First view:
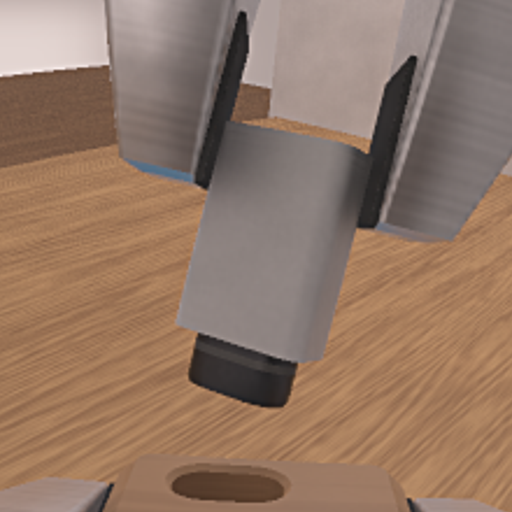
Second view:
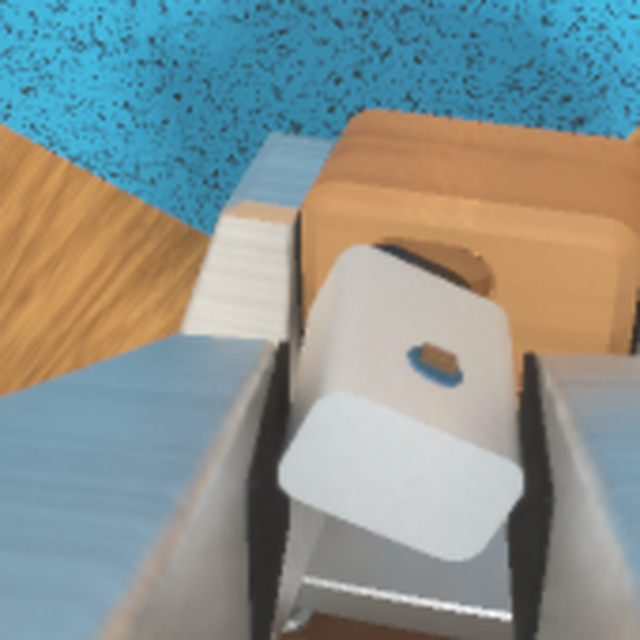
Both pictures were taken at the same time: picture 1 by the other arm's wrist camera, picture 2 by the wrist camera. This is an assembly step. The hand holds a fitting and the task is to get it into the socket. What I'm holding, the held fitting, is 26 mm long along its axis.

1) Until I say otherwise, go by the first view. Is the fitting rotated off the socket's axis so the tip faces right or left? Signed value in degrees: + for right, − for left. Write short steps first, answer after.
Tip at [236, 392]
20 mm back along its center line: [285, 197]
If it were straight, that would be at [245, 192]
The difference has a component of 41.2 px right
At about 10.36 px/mm, that's 41.2 / 10.36 = 4.0 mm
Its tail end leans asin(4.0 / 20) = 12° that way, so its tip points left
Answer: -12

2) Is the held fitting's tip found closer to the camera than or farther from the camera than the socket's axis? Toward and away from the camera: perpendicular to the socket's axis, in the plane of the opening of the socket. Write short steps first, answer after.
The first view: tip at [236, 392], socket at [228, 482]
The second view: tip at [410, 289], socket at [425, 280]
Let g be the gap along the axis, d the offset away from the first view's camera, and s the offset to the right in the first view
s ≈ 0.5 mm
In the first view it looks 9.1 mm out along the axis: 0.89 g + 0.45 d = 9.1
In the second view it looks 1.1 mm out along the axis: 0.59 g - 0.77 d - 0.24 s = 1.1
Solving: g = 7.9 mm, d = 4.5 mm
Answer: farther

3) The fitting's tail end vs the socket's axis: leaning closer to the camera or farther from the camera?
farther

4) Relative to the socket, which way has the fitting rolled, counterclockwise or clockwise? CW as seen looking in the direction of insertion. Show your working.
Across its tip, its midline runs from [193, 377] to [281, 407]
Matched to the socket, that would run from [187, 379] to [285, 404]
So it's rolled about 24° clockwise
Answer: clockwise

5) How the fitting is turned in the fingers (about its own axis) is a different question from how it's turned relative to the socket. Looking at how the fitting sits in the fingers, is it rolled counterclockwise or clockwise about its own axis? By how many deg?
24° clockwise
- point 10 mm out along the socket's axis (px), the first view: [231, 387]
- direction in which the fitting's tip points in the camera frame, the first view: [-0.24, 0.97, 0.09]
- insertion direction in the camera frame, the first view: [-0.05, 0.97, 0.24]
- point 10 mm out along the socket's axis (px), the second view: [399, 349]
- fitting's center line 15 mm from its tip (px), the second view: [405, 388]
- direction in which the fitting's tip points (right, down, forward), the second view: [0.02, -0.27, 0.96]
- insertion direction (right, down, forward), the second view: [0.22, -0.39, 0.89]
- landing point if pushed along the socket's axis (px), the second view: [430, 237]
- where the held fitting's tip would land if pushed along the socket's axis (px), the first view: [233, 463]

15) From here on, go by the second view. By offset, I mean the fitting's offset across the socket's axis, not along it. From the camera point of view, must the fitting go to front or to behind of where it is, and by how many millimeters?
To behind, 4.4 mm
